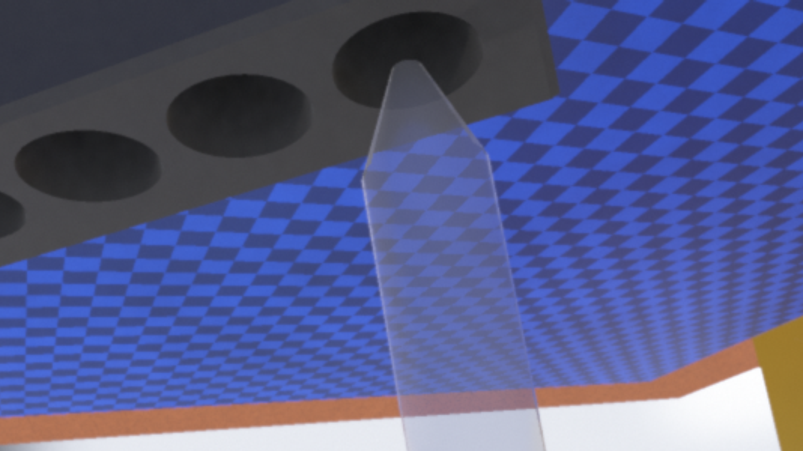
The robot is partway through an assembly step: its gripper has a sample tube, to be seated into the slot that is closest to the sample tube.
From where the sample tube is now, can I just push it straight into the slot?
Yes. It's lined up and straight, so guide it straight in.
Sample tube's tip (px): (407, 69)
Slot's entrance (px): (407, 64)
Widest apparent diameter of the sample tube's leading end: 32 px
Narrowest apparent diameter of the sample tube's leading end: 19 px
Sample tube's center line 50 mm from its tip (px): (468, 411)
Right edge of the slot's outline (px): (483, 48)
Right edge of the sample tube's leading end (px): (422, 66)
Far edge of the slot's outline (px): (415, 106)
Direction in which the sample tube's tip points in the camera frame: [-0.16, -0.97, 0.18]
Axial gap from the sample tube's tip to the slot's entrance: 1.1 mm
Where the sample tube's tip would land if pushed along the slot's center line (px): (405, 63)
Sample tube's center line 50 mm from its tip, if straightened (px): (469, 411)
